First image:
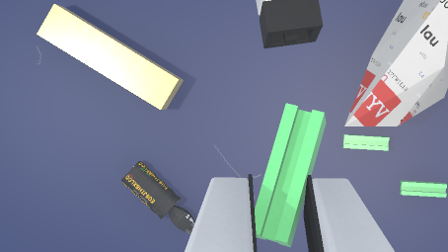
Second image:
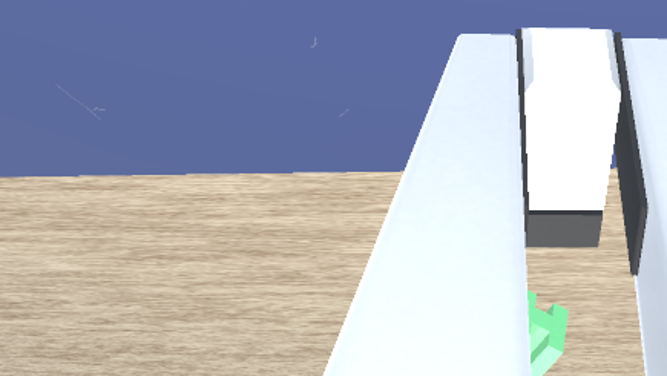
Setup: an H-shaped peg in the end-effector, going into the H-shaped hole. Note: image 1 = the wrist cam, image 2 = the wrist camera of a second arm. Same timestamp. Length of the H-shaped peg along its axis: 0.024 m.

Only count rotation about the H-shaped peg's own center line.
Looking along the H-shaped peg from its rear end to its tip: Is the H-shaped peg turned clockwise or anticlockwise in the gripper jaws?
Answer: anticlockwise
